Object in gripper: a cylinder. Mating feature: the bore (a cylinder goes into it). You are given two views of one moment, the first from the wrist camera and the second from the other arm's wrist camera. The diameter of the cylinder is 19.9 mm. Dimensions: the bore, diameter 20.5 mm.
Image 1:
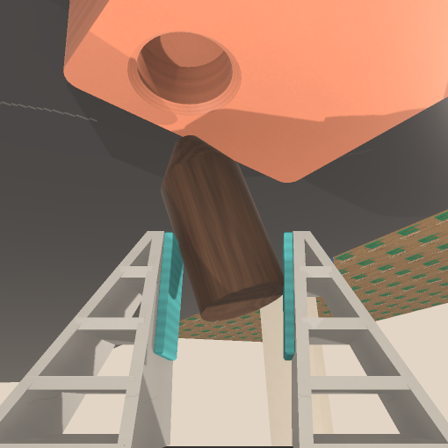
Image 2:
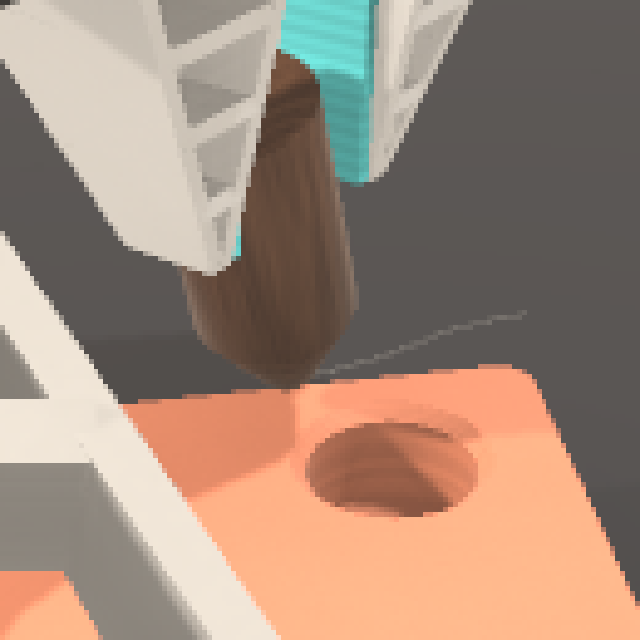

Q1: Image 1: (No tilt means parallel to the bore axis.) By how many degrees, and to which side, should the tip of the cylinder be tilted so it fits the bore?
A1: 15° to the right

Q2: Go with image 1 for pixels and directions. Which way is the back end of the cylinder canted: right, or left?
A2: It's canted right.

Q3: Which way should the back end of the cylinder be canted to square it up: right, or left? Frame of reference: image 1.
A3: It should be canted left.

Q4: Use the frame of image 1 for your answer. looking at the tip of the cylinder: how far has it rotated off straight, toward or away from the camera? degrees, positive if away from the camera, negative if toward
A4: +4°

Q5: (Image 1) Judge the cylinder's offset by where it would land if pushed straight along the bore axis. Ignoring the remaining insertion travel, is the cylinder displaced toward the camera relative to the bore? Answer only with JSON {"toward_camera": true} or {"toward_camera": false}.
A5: {"toward_camera": false}
